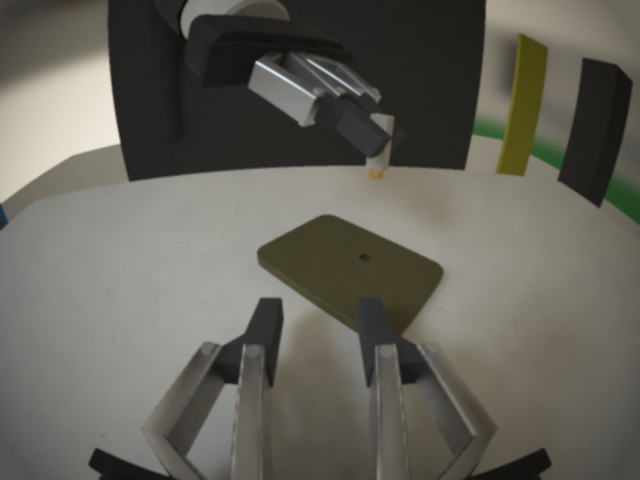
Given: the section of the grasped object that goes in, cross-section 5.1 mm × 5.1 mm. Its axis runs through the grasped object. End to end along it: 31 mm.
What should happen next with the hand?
It's lined up and straight, so push it straight in.
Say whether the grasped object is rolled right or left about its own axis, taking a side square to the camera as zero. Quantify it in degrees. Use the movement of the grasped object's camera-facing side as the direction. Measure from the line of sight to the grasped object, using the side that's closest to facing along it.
Unclear from this view: somewhere between 42.0° left and 4.0° right. I'd look again from closer, or from another side.
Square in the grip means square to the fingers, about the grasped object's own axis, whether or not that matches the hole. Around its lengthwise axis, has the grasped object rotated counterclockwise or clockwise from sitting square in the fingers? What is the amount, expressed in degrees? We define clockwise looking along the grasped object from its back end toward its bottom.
Hard to tell from this view: probably between 27.0° clockwise and 18.0° counterclockwise. I'd look again from closer, or from another side.
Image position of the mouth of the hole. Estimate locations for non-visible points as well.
[365, 257]
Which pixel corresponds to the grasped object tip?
[375, 177]
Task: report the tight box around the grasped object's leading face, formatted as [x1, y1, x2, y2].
[368, 175, 382, 180]
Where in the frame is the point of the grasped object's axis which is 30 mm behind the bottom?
[382, 117]
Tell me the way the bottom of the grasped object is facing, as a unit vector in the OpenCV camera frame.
[-0.02, 0.83, 0.55]
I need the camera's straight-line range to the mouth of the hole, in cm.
16.1 cm
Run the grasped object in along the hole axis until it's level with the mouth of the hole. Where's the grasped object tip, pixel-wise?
[365, 257]
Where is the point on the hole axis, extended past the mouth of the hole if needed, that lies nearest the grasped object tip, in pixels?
[375, 177]
